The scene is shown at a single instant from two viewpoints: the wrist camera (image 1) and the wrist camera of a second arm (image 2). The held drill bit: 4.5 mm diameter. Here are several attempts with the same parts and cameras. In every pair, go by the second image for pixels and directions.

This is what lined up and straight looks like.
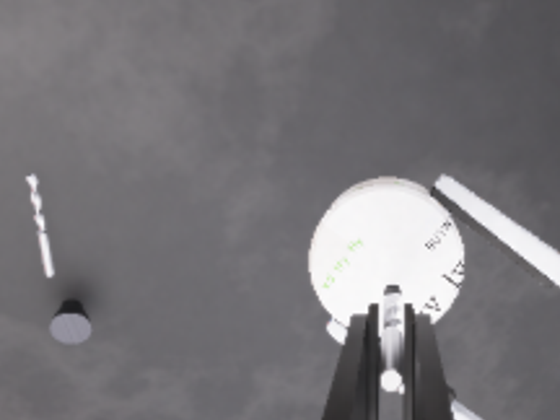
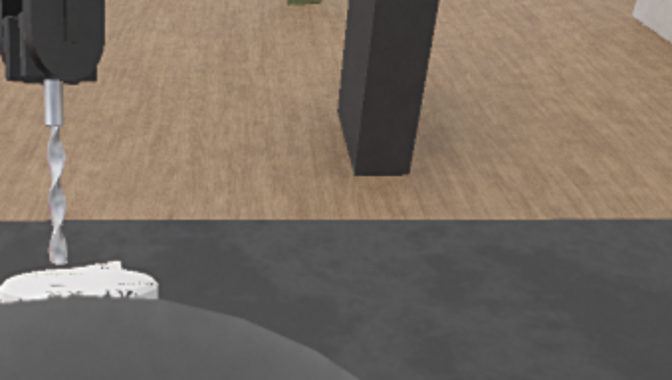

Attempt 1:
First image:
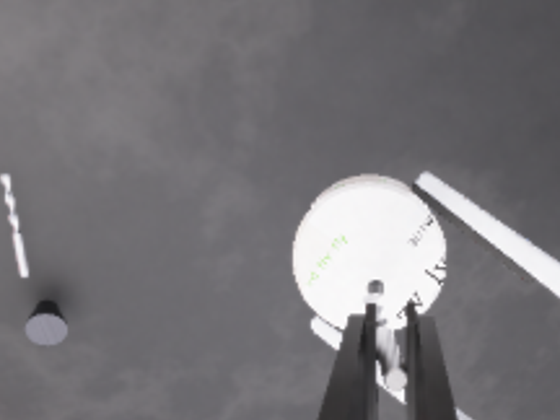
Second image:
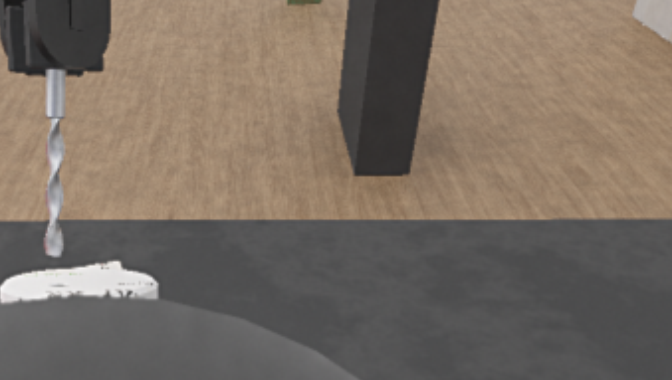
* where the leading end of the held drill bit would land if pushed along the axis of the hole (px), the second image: [54, 284]

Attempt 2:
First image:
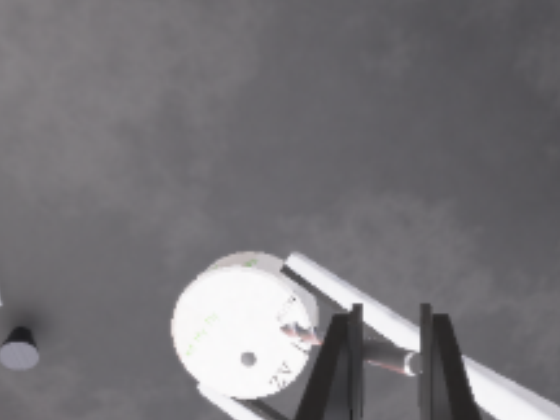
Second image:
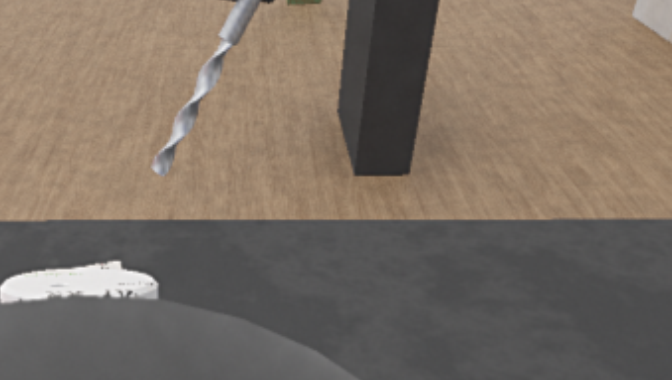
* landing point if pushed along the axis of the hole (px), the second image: [158, 284]

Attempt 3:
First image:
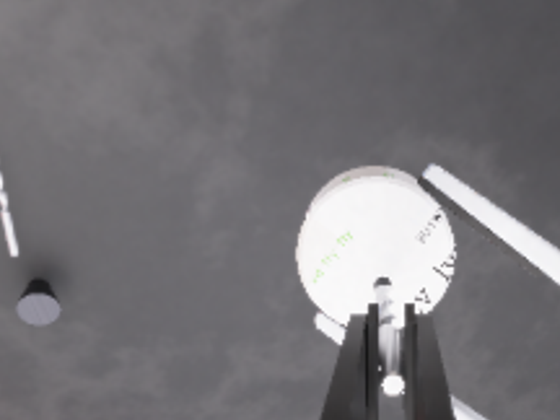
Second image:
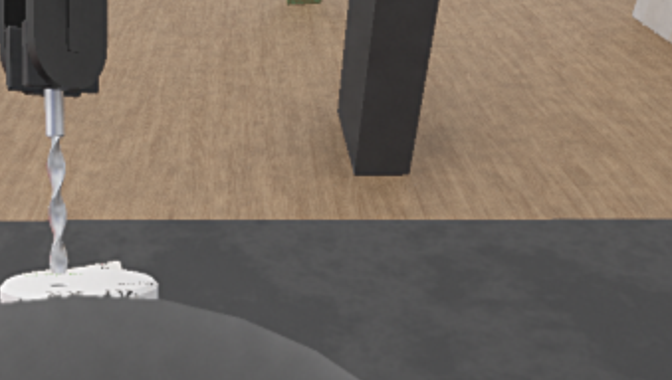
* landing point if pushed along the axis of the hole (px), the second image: [59, 284]

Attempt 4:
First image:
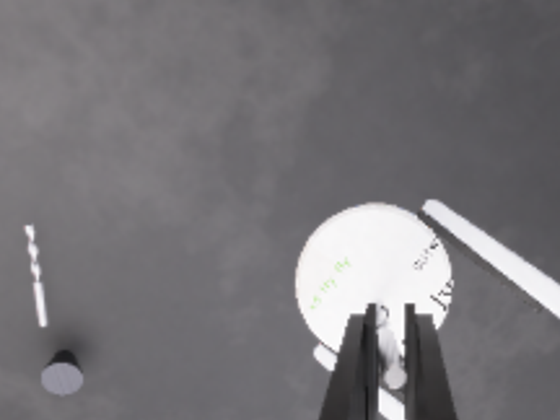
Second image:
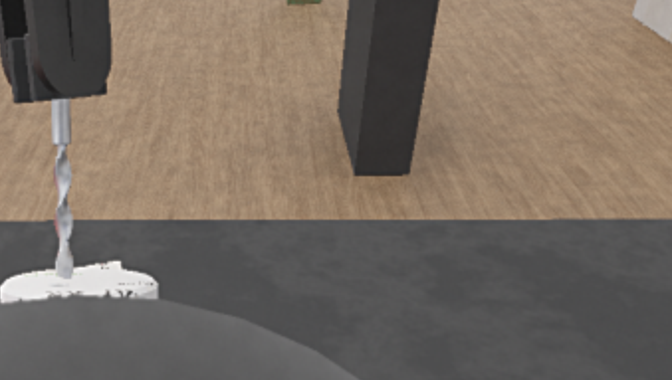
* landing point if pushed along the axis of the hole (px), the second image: [64, 282]
